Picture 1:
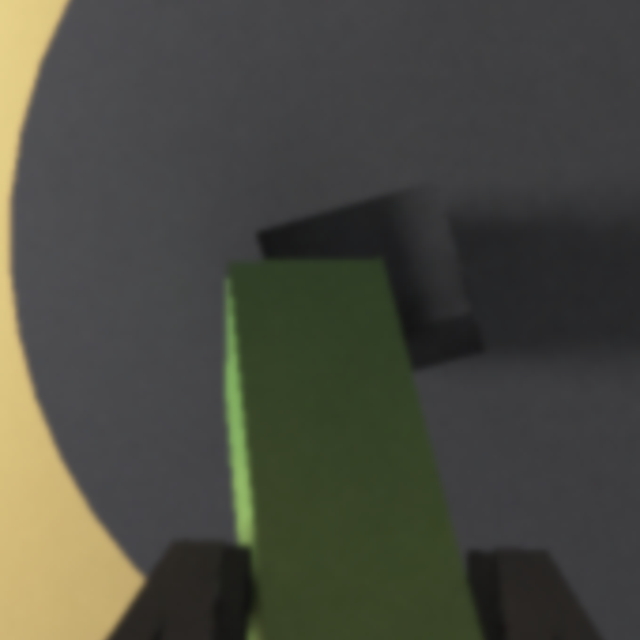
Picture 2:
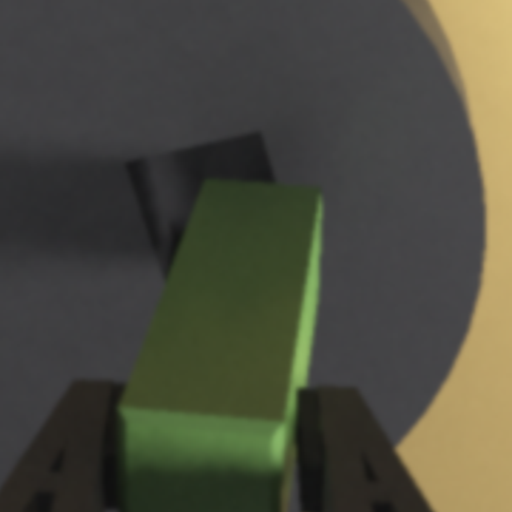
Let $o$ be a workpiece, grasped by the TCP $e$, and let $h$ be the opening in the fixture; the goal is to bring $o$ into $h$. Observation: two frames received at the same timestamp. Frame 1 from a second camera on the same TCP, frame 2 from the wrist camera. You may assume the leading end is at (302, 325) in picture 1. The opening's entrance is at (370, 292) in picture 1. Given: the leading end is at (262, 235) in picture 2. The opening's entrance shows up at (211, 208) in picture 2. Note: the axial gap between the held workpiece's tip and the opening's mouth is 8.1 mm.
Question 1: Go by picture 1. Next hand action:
Swing the workpiece's tail end 8° toward the camera, pivoting on its leading end. Twist it 17° counterclockwise, as seen from its tail end. Shift the workpiece 7.0 mm right. Then push it straight in.
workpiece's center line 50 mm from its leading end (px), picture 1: (353, 626)
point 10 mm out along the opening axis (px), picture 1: (376, 325)
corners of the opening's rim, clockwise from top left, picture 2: (124, 162), (260, 130), (298, 254), (164, 282)
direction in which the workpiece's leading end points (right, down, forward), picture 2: [0.16, -0.22, 0.96]
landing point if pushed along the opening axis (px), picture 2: (264, 206)
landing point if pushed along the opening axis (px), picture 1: (300, 299)
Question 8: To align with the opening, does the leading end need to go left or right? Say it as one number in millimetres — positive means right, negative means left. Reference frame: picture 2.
-6.9
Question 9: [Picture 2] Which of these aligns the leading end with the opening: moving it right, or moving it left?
left
